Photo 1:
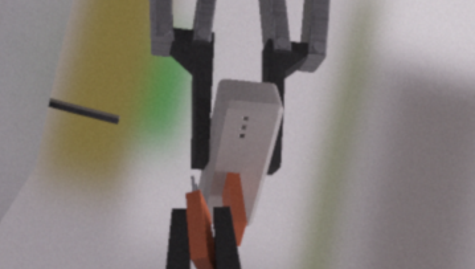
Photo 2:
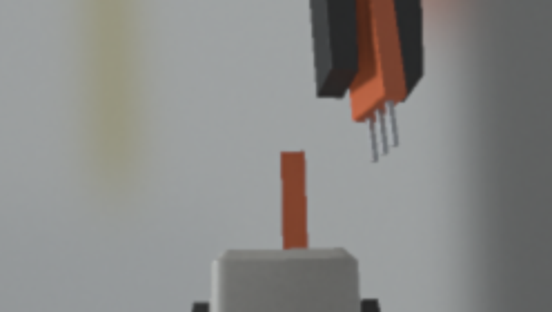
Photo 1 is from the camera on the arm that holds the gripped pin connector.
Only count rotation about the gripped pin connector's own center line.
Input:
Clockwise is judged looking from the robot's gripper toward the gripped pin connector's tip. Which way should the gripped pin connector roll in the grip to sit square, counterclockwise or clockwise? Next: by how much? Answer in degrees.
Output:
clockwise, 15°
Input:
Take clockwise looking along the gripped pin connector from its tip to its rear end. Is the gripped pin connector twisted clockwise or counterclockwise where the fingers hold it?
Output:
clockwise
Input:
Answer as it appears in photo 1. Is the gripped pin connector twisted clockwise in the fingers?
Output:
no
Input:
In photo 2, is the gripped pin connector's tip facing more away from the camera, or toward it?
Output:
toward
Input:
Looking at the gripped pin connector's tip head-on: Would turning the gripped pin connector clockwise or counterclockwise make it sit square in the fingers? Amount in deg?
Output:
counterclockwise, 15°
